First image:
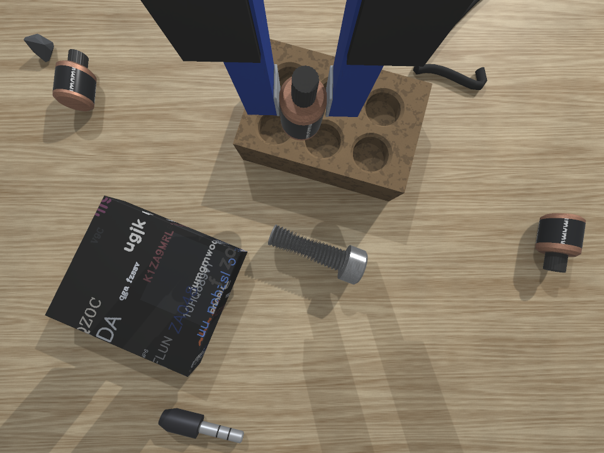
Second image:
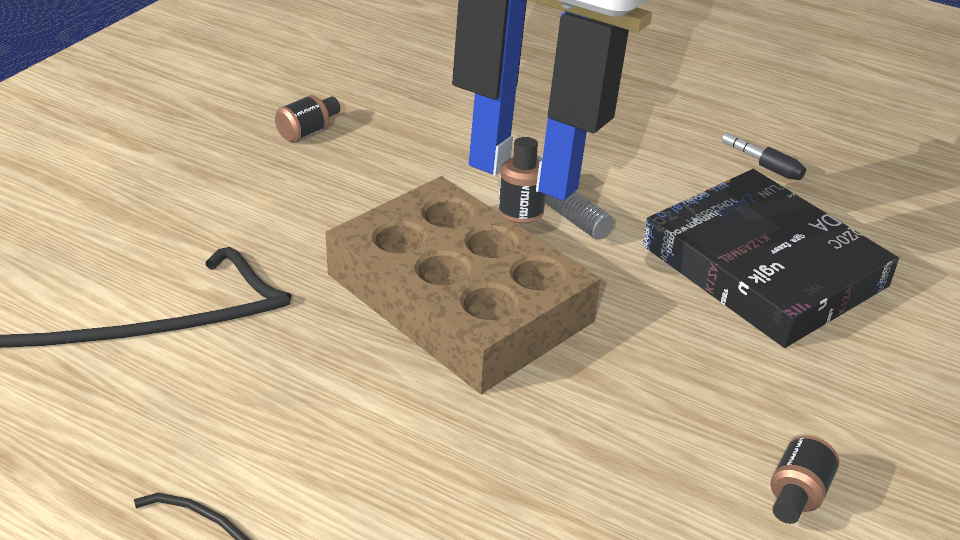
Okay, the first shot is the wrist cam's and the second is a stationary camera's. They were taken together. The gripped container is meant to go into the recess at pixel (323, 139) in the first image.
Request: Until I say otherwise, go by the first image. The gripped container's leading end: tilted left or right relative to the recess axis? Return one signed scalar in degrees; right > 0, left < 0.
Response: -3.3
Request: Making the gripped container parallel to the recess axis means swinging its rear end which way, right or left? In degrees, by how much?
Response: left, 3.3 degrees
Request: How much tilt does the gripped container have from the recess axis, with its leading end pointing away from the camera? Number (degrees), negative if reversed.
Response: 4.8
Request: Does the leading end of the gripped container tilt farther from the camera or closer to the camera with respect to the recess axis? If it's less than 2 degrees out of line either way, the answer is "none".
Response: farther
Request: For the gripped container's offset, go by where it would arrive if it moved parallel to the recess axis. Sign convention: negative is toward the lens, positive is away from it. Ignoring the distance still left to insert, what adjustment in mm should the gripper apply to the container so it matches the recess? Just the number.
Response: 2.2
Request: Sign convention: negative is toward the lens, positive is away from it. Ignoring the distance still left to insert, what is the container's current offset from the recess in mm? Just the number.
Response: -2.2
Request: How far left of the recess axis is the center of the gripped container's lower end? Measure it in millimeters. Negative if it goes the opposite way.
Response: 14.8
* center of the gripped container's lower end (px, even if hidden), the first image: (300, 122)
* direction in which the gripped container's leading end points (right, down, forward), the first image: [-0.05, 0.01, 1.00]
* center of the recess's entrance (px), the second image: (491, 241)
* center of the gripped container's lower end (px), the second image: (520, 214)
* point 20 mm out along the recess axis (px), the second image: (493, 209)
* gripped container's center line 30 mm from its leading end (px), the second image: (524, 159)
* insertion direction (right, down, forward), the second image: [-0.04, 0.78, 0.62]
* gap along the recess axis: 22.5 mm
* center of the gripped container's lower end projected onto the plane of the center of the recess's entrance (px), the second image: (518, 250)
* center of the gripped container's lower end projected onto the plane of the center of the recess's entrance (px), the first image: (300, 140)
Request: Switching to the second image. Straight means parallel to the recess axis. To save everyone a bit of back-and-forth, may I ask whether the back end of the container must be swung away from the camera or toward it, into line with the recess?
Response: Toward
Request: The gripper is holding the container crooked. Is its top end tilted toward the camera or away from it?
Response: away
